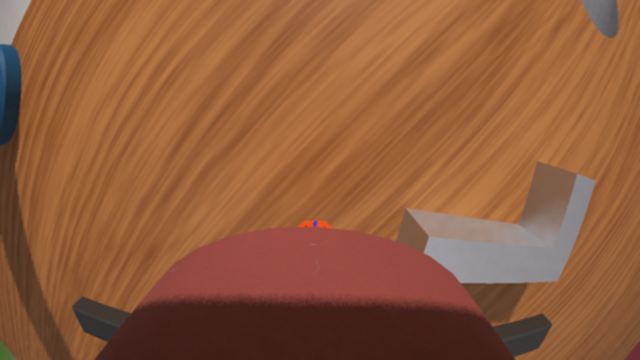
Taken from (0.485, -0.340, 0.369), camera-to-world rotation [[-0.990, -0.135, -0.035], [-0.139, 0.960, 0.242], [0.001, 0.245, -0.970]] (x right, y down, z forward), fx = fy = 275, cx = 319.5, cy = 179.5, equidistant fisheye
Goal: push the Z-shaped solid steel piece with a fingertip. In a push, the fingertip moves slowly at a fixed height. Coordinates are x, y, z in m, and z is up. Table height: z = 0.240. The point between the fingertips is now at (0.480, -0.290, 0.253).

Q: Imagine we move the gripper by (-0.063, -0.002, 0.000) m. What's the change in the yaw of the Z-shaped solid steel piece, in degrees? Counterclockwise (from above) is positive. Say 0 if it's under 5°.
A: 0

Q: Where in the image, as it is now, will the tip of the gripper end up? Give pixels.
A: (441, 234)

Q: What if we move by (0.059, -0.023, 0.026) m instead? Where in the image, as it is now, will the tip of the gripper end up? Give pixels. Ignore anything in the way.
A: (166, 171)
